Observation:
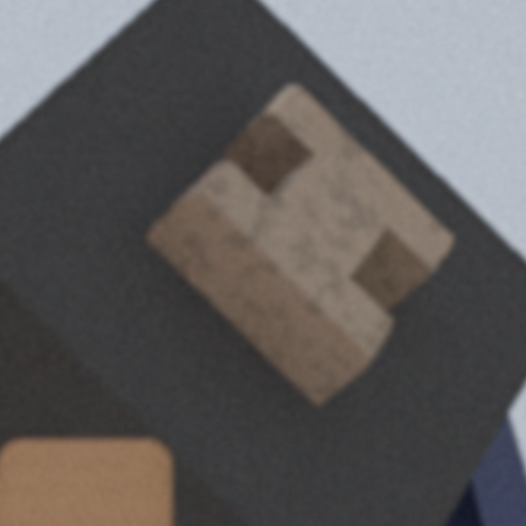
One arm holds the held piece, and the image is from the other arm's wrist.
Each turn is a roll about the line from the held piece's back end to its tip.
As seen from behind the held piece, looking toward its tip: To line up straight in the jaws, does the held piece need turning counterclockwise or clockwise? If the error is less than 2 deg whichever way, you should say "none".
clockwise
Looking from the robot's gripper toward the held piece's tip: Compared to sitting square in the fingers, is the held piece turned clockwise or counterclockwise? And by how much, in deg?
counterclockwise, 27 deg
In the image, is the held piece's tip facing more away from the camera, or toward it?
toward
